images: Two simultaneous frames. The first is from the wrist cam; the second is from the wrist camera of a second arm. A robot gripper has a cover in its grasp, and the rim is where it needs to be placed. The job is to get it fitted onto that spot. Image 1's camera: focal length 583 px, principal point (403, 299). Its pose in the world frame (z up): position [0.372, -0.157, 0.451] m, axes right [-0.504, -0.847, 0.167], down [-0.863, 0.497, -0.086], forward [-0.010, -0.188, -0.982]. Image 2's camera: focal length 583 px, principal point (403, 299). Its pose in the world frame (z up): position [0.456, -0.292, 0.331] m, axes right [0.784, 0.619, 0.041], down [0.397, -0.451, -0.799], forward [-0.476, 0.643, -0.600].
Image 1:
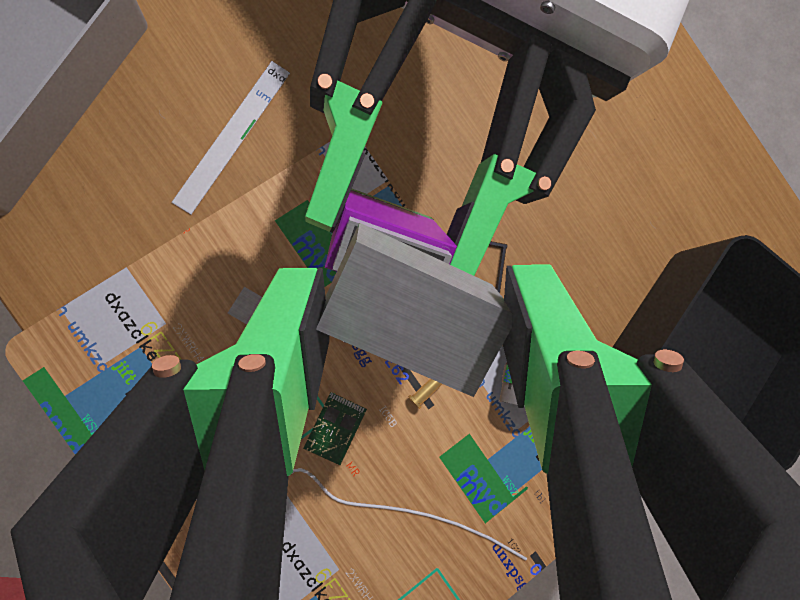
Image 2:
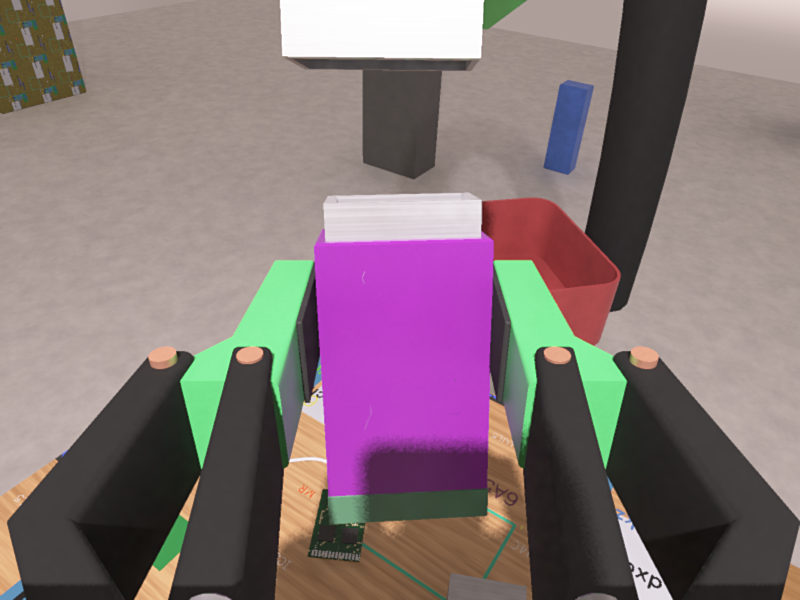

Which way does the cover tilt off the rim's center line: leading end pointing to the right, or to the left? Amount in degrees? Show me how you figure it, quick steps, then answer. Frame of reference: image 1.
Leading end at (409, 289)
30 mm back along its center line: (417, 322)
If it were straight, that would be at (421, 323)
The difference has a component of 3.7 px to the left
At about 4.44 px/mm, that's 3.7 / 4.44 = 0.8 mm
Its back end leans asin(0.8 / 30) = 2° that way, so its leading end points to the right
So: 2 deg right

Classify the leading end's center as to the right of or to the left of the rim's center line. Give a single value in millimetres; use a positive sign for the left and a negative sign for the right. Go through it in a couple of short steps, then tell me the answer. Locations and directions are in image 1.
Leading end at (409, 289), rim at (392, 262)
Gap along the axis ≈ 28.9 mm
Pushed straight on, it lands at (401, 266)
Its miss has a component of 8.7 px to the right
Scale that way ≈ 3.11 px/mm
Offset = 8.7 / 3.11 = 2.8 mm
So: -2.8

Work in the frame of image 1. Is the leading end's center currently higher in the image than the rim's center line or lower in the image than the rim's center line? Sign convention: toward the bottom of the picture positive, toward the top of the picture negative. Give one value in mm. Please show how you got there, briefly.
Leading end at (409, 289), rim at (392, 262)
Gap along the axis ≈ 28.9 mm
Pushed straight on, it lands at (401, 266)
Its miss has a component of 3.9 px toward the bottom of the picture
Scale that way ≈ 3.05 px/mm
Offset = 3.9 / 3.05 = 1.3 mm
So: 1.3

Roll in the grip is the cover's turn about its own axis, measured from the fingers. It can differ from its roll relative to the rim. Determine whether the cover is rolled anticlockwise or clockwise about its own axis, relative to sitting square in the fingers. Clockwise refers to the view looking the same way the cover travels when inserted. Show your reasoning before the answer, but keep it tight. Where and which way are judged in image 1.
Across its leading end, its midline runs from (342, 259) to (473, 318)
Square in the fingers, that would run from (336, 291) to (481, 287)
So it's rolled about 27° clockwise
So: clockwise

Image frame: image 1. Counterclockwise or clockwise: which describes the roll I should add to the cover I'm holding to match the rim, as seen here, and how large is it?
Counterclockwise, 6°.
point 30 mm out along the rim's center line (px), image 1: (399, 286)
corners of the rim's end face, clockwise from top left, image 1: (349, 220), (452, 256), (433, 303), (332, 269)
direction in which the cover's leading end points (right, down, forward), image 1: [-0.05, -0.26, 0.96]
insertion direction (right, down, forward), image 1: [-0.08, -0.27, 0.96]
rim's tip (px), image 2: (400, 197)
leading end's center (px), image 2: (384, 65)
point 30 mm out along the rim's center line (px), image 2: (398, 59)
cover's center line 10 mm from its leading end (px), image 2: (384, 15)
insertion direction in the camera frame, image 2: [0.02, 0.96, 0.27]
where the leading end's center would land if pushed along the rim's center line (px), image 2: (387, 197)

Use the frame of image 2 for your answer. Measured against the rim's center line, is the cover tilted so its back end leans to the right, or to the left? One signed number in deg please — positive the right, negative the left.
2

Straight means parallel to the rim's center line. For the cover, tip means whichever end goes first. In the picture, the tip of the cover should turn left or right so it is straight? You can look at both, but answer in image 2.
right
